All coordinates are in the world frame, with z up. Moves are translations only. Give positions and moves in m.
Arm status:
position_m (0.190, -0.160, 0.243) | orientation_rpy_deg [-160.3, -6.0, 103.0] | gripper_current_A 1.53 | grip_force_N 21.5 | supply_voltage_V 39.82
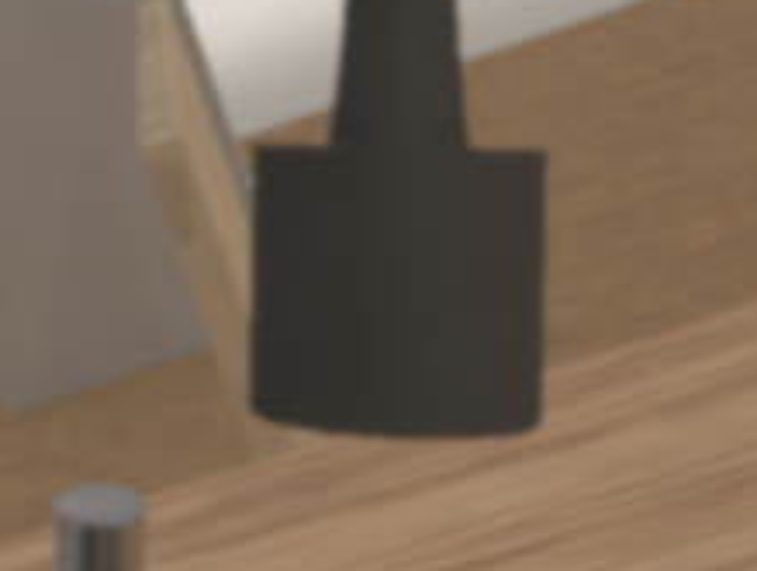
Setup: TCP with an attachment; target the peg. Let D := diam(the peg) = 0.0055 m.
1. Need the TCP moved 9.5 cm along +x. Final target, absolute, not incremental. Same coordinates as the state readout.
(0.285, -0.160, 0.243)
